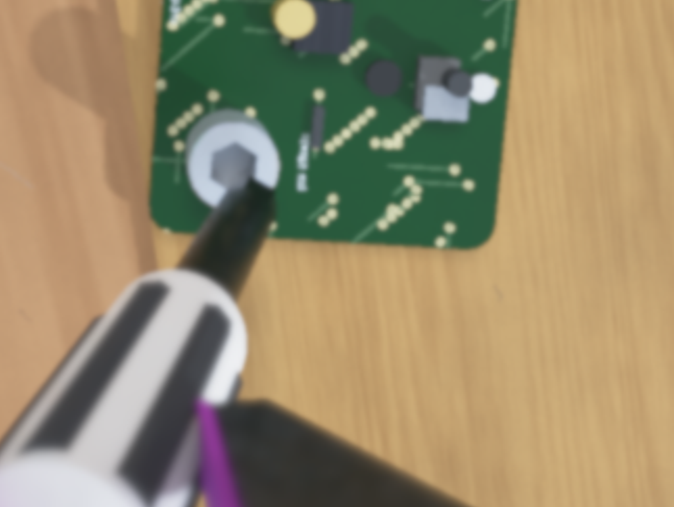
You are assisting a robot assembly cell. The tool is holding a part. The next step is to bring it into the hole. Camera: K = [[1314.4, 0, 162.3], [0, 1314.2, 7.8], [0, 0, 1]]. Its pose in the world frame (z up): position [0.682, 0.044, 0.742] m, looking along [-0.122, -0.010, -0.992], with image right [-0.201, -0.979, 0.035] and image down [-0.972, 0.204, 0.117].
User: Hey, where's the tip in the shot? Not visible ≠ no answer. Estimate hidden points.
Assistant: (252, 202)
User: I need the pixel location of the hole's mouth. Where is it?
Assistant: (233, 167)
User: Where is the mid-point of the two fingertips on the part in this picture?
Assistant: (92, 444)
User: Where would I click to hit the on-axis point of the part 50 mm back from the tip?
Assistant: (203, 289)
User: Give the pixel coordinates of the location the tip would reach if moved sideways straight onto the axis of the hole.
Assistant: (244, 196)
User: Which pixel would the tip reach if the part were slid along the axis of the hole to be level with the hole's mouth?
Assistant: (240, 172)
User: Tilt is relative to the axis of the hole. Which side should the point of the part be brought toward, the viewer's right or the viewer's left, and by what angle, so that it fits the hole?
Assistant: The viewer's left, 13°
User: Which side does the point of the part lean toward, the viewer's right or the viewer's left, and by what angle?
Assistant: The viewer's right, 13°
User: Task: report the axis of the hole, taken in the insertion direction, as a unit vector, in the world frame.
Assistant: [0.00, 0.00, -1.00]
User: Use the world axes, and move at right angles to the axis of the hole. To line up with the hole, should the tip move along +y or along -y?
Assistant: +y
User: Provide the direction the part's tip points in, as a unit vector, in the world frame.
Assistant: [-0.07, -0.22, -0.97]
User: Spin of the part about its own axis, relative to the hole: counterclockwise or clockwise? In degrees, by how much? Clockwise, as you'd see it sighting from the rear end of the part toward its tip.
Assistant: counterclockwise, 6°
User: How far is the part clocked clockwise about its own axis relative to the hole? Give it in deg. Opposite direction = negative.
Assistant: -6
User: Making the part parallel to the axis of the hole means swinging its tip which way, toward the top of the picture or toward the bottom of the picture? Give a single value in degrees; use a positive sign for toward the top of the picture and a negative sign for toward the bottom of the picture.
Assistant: 1
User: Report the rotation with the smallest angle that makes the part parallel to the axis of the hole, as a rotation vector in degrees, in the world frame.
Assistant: [13, -4, 0]
